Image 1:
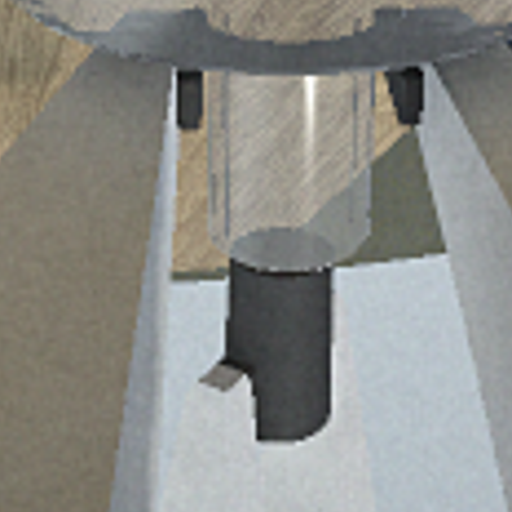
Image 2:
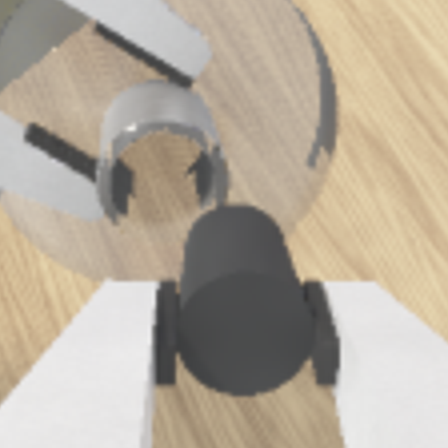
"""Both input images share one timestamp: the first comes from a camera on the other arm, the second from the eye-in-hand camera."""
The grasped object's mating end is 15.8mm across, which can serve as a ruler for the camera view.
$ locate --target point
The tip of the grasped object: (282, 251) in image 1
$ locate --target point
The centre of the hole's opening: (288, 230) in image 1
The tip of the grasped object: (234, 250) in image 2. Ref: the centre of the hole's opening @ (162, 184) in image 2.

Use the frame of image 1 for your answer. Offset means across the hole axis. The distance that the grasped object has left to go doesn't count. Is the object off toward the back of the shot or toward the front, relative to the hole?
Toward the back

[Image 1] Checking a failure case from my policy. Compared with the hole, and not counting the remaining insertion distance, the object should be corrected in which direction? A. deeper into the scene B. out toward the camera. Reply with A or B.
B

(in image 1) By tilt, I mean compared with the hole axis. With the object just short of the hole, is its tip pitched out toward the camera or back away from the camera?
Back away from the camera
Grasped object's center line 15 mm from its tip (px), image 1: (278, 337)
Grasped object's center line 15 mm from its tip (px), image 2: (239, 290)
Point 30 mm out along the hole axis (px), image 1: (285, 405)
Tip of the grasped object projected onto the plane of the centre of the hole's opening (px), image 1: (282, 184)
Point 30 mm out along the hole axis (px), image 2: (169, 255)
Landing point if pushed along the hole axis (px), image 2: (228, 225)
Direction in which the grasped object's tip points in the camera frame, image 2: [0.01, -0.18, 0.98]
